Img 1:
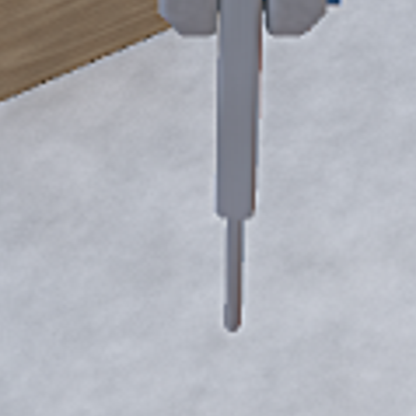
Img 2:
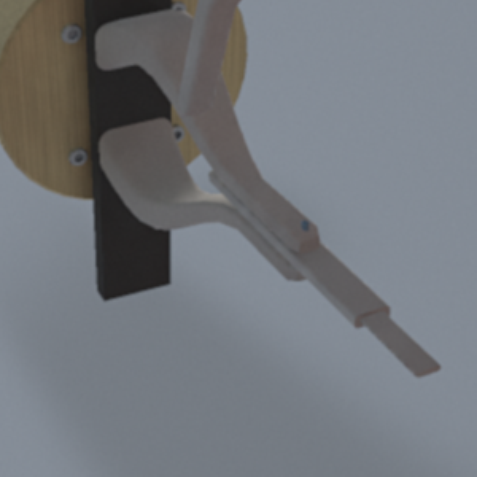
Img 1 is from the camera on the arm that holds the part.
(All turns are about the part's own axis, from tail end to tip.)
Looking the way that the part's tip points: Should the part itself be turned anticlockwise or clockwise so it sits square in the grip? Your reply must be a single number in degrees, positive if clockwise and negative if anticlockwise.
-6

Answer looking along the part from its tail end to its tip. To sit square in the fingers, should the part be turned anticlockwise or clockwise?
Anticlockwise

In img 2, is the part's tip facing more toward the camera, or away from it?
Toward

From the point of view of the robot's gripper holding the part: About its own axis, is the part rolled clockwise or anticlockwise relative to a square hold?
Clockwise
